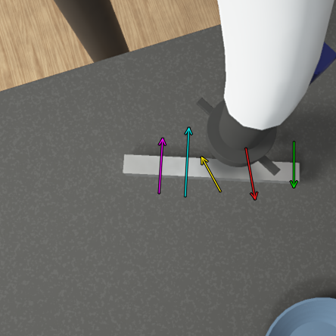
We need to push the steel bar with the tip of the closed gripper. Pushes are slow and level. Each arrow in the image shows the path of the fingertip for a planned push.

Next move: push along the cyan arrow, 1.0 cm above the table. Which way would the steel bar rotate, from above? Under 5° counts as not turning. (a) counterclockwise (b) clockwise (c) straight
b

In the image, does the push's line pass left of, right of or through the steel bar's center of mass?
Left of it

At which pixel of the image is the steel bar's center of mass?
(210, 169)

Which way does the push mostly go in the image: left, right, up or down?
up

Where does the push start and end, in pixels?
From (185, 196) to (188, 128)
